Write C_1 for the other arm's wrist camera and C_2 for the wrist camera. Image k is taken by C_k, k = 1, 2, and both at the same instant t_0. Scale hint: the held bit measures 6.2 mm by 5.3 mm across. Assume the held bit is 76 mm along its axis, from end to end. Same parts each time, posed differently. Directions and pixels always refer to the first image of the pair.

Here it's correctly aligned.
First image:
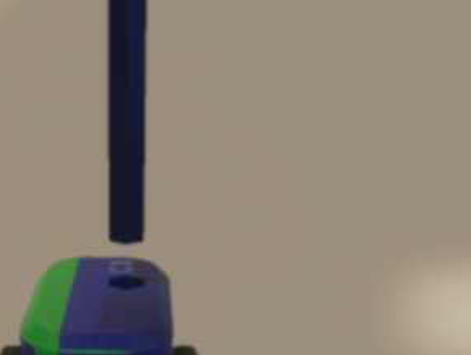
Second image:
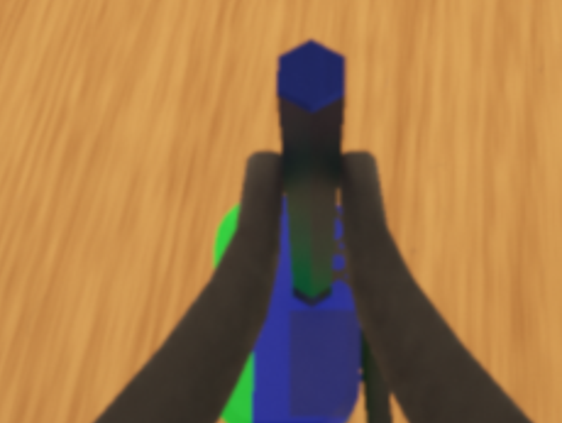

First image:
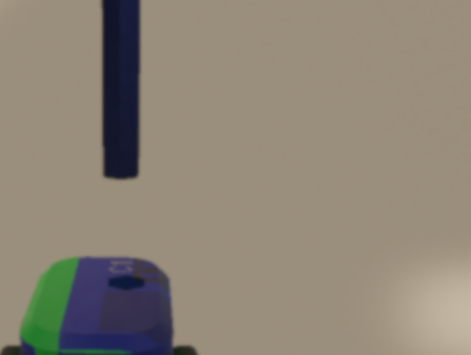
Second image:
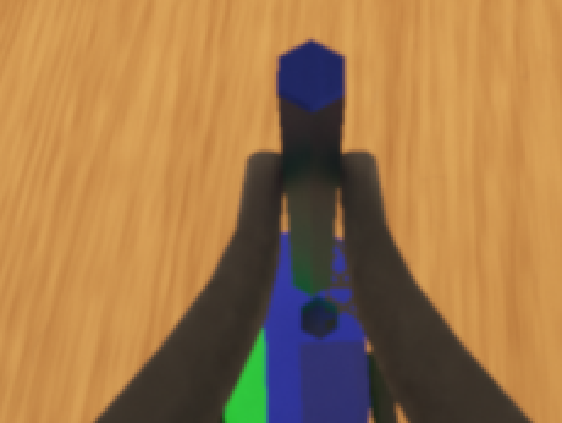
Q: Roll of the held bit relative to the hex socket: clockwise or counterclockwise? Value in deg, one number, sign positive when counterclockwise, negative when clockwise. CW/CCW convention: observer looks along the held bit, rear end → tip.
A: -2
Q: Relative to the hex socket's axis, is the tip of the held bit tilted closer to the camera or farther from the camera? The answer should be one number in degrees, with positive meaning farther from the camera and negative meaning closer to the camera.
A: 0
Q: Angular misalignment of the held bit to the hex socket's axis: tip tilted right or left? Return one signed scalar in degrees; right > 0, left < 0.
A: 0
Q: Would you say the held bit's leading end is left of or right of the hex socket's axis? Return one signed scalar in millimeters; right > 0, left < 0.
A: -0.8
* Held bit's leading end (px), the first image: x=121, y=176

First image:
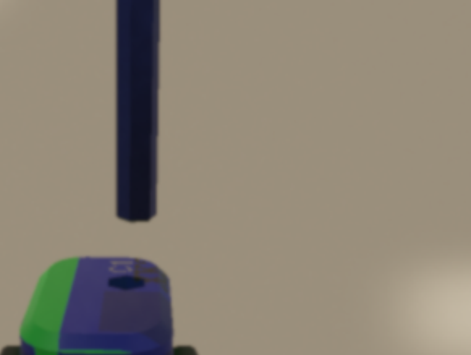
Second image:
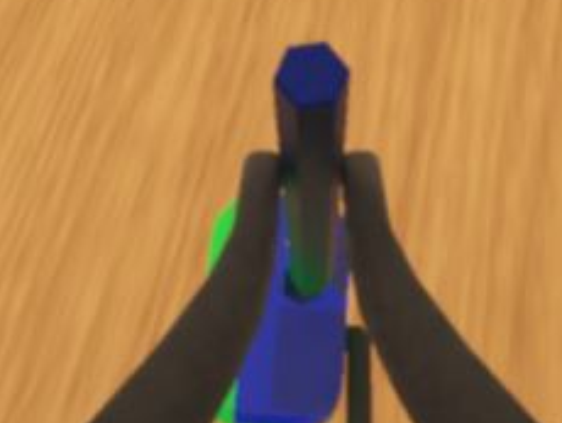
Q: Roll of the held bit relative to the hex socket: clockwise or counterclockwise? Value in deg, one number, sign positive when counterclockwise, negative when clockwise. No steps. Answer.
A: -18
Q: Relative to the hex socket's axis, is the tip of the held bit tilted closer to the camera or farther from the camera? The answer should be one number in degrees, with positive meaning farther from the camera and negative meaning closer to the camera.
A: 0
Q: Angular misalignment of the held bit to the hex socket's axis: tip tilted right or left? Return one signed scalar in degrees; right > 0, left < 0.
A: 0
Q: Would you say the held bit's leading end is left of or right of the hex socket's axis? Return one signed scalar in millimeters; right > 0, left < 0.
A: 1.4
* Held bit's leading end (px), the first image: x=136, y=217
